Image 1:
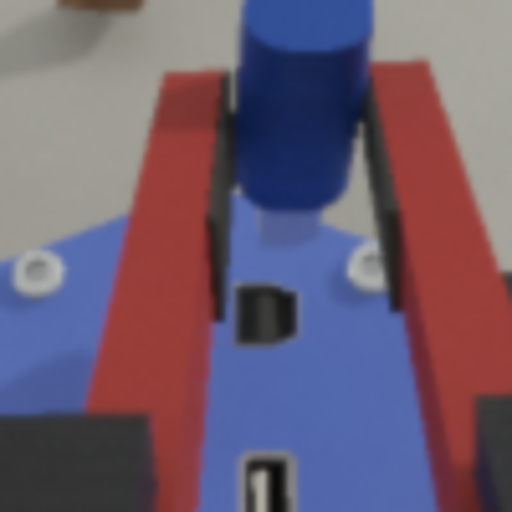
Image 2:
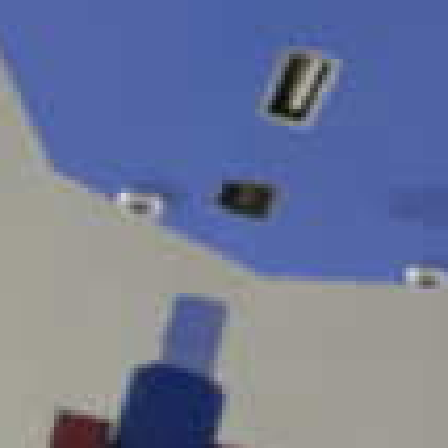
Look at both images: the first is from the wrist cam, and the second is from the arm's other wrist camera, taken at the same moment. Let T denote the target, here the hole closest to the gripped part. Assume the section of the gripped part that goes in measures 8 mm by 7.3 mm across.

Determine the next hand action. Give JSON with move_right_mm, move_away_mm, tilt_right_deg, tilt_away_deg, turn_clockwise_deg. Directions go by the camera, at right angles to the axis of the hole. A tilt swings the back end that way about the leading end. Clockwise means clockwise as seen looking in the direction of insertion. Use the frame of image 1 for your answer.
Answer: {"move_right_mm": -3.7, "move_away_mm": -5.4, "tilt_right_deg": -4, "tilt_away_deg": 0, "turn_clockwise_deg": 1}
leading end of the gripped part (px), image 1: (287, 218)
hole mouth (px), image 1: (266, 314)
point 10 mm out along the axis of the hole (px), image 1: (262, 283)
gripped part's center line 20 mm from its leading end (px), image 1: (295, 135)
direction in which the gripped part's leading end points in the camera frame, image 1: [-0.04, 0.54, 0.84]
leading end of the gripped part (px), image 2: (198, 310)
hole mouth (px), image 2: (246, 198)
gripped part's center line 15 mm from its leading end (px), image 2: (173, 405)
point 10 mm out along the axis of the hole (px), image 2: (237, 257)
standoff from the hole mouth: 16.3 mm
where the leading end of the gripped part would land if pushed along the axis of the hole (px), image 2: (215, 213)
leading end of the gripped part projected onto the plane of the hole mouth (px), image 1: (290, 274)
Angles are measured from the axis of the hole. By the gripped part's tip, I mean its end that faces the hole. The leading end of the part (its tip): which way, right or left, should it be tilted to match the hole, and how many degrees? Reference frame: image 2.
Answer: Left, 4°
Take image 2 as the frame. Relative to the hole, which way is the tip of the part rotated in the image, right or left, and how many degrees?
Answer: Right, 4 degrees
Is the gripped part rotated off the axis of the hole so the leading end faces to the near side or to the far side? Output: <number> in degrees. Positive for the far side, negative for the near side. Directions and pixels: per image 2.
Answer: 1
